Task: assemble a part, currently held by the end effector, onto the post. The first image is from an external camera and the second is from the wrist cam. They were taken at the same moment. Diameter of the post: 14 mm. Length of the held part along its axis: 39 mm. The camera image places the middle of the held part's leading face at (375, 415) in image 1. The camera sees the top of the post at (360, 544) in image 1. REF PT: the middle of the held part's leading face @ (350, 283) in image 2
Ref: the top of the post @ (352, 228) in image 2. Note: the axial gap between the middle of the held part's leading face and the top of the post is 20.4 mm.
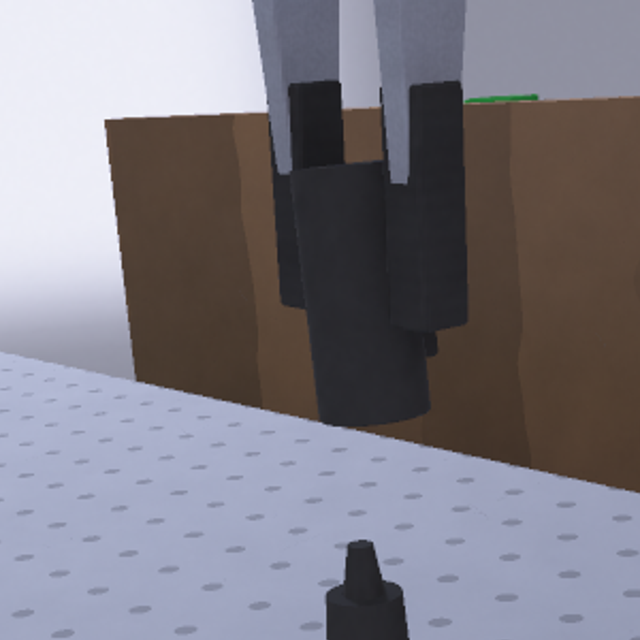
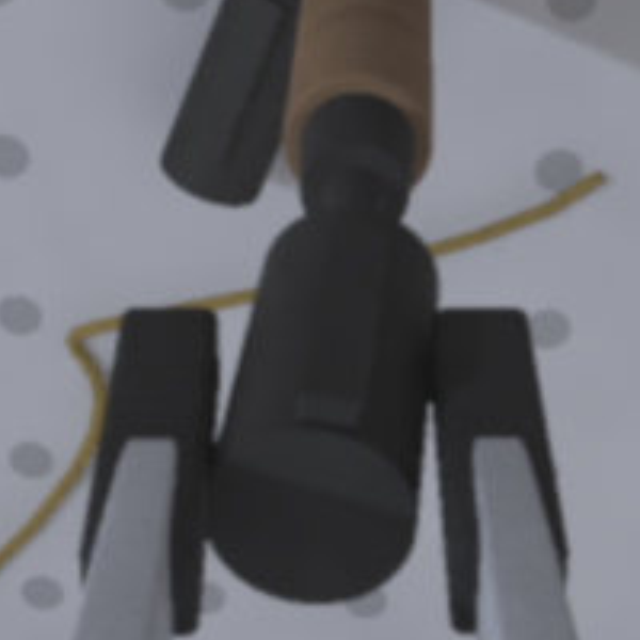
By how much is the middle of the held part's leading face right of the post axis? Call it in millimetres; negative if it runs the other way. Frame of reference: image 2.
0.2

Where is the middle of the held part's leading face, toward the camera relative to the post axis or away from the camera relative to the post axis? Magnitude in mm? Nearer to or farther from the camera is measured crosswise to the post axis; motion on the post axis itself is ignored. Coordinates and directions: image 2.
Toward, 4.7 mm

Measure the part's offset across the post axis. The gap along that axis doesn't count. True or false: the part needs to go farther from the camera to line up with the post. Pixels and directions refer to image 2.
True

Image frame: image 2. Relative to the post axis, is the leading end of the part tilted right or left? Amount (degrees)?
Right, 3°

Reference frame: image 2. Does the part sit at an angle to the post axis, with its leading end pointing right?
Yes

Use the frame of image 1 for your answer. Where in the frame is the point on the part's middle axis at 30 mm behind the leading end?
(353, 223)

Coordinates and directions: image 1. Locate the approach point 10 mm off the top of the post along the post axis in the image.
(355, 484)

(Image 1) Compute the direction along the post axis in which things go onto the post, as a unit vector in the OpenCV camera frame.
[0.08, 0.96, 0.28]

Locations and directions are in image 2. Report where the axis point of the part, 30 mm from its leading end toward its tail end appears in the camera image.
(320, 456)

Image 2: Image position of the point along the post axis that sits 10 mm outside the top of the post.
(349, 273)

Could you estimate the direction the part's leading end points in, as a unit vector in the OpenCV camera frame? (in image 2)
[0.07, -0.50, 0.86]

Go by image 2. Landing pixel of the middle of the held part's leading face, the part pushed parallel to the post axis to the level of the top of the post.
(356, 190)

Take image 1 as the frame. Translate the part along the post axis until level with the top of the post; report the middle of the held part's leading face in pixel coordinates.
(384, 537)
